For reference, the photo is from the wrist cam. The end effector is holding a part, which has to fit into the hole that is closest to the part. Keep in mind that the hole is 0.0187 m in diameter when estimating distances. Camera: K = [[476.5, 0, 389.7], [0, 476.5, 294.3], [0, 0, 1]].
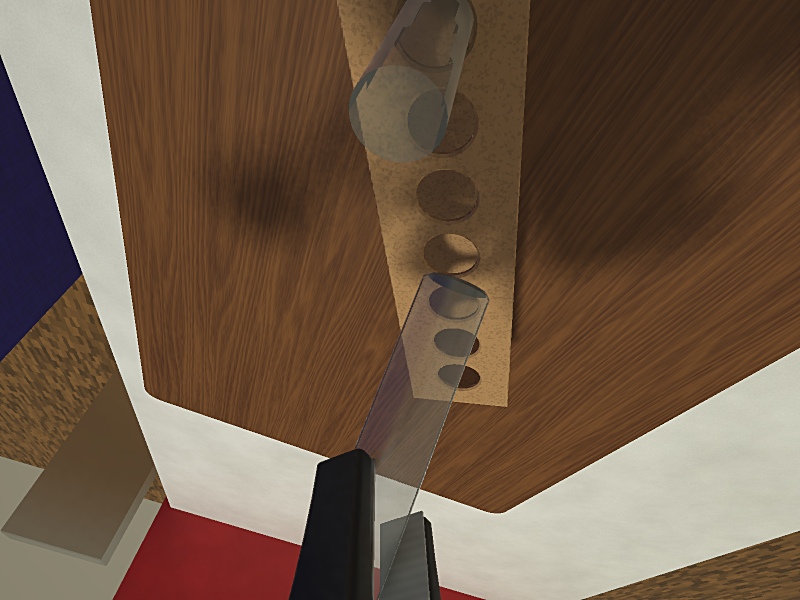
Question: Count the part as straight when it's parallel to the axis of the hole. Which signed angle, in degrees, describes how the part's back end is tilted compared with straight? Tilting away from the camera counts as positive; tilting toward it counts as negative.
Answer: +32.5°
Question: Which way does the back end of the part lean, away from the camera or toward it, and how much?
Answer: Away from the camera, 32.5 degrees.
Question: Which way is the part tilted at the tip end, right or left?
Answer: Right
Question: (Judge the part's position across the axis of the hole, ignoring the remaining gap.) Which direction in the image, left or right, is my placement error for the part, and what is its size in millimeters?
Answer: Right, 7 mm
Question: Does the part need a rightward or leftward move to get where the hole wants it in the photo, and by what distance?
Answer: Leftward, 7 mm
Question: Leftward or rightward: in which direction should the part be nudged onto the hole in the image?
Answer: Leftward
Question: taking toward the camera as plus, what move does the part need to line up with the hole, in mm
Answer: -2 mm
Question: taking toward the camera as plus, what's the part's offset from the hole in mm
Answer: +2 mm
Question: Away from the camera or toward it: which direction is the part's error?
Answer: Toward the camera.
